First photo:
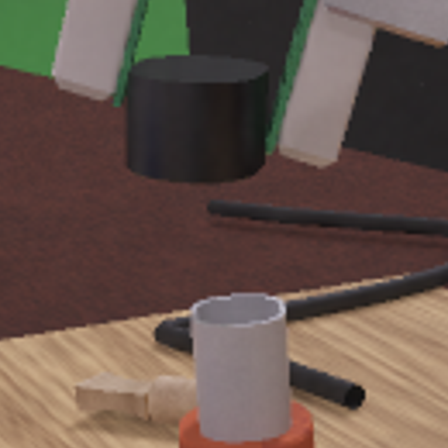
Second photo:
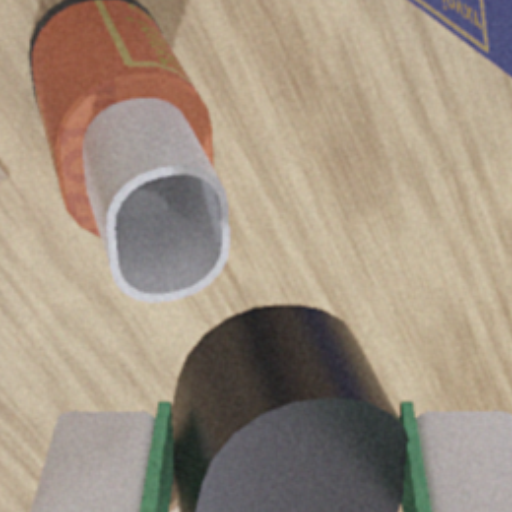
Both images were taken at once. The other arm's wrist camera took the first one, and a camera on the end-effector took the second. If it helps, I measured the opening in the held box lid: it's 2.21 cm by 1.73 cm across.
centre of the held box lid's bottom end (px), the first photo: (197, 165)
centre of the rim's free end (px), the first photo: (238, 309)
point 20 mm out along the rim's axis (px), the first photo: (229, 189)
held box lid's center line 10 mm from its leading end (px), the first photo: (197, 104)
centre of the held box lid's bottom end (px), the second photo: (265, 401)
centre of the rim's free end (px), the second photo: (170, 235)
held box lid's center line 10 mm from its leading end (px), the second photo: (287, 465)
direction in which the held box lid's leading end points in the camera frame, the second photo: [-0.26, -0.37, 0.90]
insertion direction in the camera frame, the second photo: [-0.34, -0.41, 0.85]
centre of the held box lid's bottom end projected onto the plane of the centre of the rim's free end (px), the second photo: (211, 282)
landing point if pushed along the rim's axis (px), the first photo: (207, 298)

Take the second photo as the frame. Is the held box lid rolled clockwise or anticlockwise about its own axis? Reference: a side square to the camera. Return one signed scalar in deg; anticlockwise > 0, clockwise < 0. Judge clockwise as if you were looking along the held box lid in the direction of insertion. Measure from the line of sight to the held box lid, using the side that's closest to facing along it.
-27

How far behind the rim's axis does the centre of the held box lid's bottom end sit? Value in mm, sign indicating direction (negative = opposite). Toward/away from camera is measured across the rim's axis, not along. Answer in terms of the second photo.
10

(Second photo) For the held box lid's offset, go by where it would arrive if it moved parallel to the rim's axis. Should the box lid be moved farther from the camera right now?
No

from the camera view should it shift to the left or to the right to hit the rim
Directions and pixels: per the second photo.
to the left

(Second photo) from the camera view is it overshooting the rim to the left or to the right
to the right

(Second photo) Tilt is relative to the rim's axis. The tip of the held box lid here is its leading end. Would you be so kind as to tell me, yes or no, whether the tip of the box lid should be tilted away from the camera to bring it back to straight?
No

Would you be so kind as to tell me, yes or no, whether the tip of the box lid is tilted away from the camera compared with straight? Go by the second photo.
Yes

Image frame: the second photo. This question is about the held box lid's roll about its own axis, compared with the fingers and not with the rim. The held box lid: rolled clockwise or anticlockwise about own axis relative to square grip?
clockwise

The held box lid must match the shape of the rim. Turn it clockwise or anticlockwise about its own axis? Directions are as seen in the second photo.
anticlockwise
